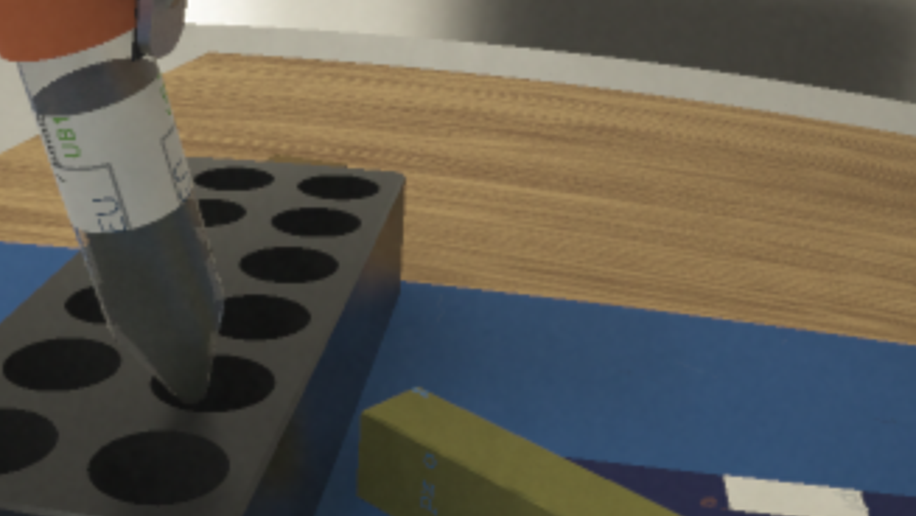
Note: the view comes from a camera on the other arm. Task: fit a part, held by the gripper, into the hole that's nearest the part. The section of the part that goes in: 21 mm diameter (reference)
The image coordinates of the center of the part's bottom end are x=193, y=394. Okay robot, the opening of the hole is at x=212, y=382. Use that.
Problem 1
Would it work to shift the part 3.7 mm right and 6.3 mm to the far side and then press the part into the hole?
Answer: No. Tilt the part's top 13 degrees right and 9 degrees to the far side, pivoting on its leading end. Then make that move, and slide it straight in.

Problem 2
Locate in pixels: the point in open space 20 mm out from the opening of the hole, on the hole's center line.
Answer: x=210, y=284

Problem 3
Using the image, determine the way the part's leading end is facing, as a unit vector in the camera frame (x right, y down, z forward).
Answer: [0.24, 0.78, 0.58]

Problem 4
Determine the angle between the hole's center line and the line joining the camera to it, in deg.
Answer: 62

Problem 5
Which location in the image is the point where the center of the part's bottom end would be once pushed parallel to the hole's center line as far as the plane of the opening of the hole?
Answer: x=193, y=398

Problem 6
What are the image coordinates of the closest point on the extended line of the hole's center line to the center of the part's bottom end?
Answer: x=212, y=378

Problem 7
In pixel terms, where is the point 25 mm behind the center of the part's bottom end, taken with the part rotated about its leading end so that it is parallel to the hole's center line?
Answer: x=189, y=268

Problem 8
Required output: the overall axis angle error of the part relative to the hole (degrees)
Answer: 16
